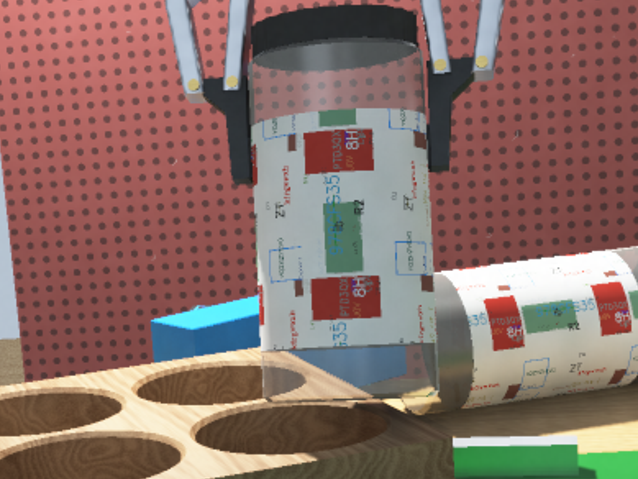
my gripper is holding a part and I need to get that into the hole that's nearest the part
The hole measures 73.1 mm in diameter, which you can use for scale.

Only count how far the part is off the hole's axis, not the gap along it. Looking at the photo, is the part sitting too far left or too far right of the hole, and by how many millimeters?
Too far right, 24 mm

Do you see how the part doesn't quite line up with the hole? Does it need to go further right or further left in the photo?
It needs to go further left.

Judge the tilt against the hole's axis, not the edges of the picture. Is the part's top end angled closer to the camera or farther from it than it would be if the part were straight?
It's angled farther from the camera.

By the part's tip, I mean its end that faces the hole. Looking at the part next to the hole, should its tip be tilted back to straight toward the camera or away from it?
Its tip should be tilted back away from the camera.

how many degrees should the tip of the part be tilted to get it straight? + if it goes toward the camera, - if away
-14°
